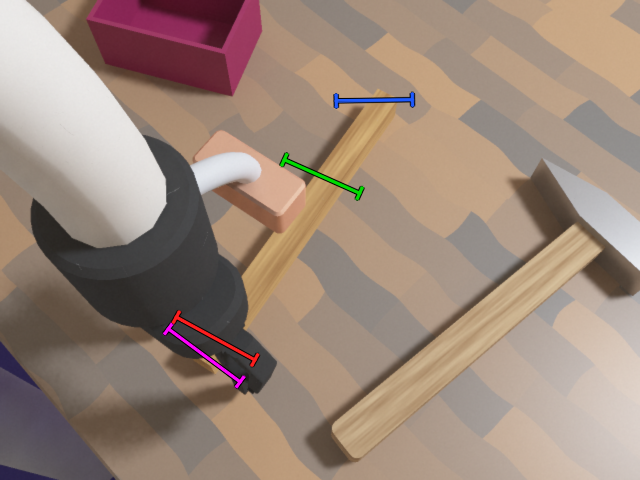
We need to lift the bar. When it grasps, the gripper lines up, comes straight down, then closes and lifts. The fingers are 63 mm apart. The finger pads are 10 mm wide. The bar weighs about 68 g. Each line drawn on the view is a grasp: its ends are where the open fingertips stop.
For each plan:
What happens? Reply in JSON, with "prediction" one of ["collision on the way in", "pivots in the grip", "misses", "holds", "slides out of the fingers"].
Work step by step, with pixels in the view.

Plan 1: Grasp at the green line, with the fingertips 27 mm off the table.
Open fingertips: [284, 159] and [359, 193]
Way in: clear.
Between the pads: nothing. They close 2 mm short of it.
Answer: {"prediction": "misses"}
